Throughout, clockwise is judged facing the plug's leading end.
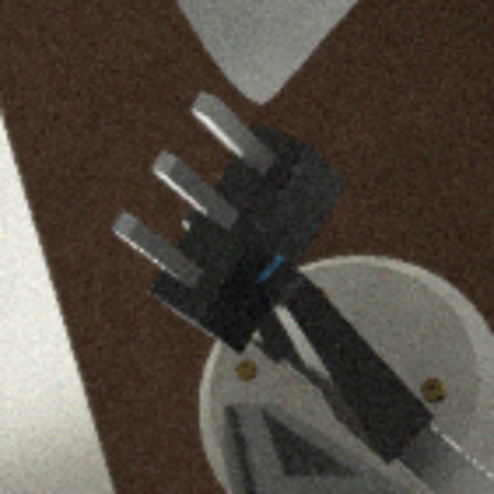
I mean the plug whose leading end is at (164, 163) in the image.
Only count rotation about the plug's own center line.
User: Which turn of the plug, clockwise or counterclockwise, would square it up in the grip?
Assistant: Clockwise
